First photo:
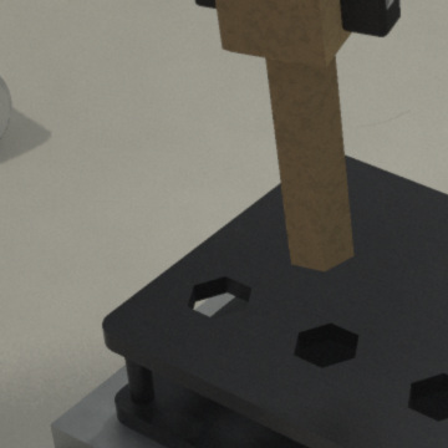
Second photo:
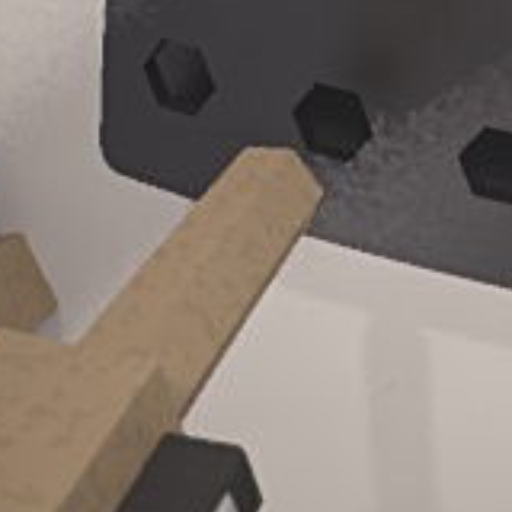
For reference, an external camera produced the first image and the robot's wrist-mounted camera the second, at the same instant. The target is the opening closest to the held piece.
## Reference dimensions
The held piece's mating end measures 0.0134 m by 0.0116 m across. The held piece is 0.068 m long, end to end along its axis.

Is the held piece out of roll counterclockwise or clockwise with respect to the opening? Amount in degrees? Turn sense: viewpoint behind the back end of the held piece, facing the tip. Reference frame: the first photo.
14 degrees counterclockwise

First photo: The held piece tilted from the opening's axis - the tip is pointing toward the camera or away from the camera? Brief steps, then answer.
If it were straight, the held piece would be seen about 53° from end-on
It's seen about 51° from end-on
Its back end leans 53 - 51 = 2° toward the camera, so its tip points away from the camera
Answer: Away

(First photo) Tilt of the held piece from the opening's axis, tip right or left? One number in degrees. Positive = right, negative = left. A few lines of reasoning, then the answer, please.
Tip at [320, 248]
50 mm back along its center line: [295, 16]
If it were straight, that would be at [306, 8]
The difference has a component of 11.2 px left
At about 5.99 px/mm, that's 11.2 / 5.99 = 1.9 mm
Its back end leans asin(1.9 / 50) = 2° that way, so its tip points right
Answer: +2
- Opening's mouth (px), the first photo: [326, 345]
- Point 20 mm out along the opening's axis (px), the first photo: [321, 263]
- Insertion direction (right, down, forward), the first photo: [0.02, 0.76, 0.65]
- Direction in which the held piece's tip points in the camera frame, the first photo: [0.06, 0.73, 0.68]
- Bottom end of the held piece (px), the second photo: [277, 187]
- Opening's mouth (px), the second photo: [332, 123]
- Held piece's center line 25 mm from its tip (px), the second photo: [197, 293]
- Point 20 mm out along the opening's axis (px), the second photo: [286, 177]
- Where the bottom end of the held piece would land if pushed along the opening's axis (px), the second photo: [332, 123]
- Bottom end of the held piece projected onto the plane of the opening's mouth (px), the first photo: [326, 345]
